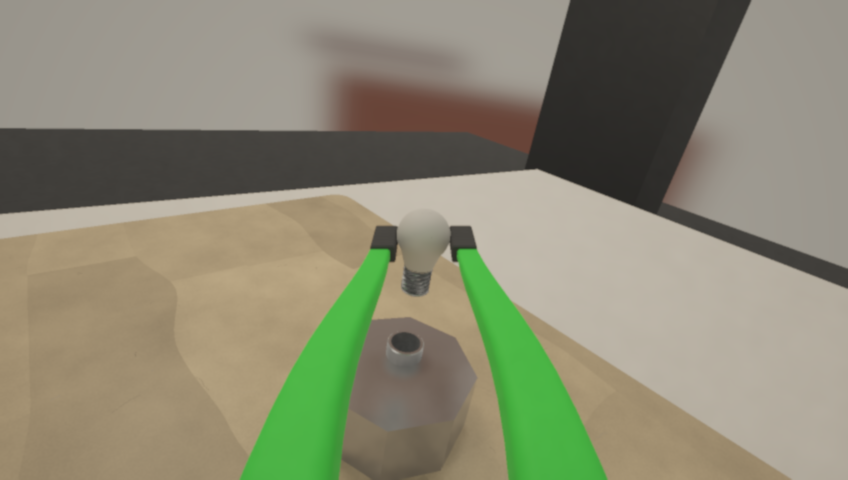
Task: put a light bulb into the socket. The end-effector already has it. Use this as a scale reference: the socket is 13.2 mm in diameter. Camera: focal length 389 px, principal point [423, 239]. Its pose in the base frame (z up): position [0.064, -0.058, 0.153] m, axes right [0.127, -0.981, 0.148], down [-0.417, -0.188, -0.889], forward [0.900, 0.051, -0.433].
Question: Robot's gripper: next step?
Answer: It's lined up and straight, so guide it straight in.
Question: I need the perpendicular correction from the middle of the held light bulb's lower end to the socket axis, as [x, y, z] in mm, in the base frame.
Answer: [0.0, 0.0, 0.0]
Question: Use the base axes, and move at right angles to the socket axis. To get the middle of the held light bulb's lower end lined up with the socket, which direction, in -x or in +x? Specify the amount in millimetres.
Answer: 0.0 mm
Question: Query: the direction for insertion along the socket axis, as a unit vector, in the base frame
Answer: [0.00, 0.00, -1.00]
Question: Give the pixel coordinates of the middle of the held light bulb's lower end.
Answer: [414, 289]
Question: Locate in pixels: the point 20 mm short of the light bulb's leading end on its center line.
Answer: [421, 246]
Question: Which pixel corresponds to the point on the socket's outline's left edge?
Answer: [391, 339]
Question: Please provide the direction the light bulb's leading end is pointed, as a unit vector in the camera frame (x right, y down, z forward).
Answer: [-0.15, 0.89, 0.43]
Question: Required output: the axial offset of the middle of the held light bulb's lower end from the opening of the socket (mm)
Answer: 27.9
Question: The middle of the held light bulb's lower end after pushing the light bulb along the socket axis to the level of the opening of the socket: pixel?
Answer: [405, 341]
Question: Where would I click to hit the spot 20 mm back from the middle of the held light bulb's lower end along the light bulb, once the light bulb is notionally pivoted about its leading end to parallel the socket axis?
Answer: [421, 246]
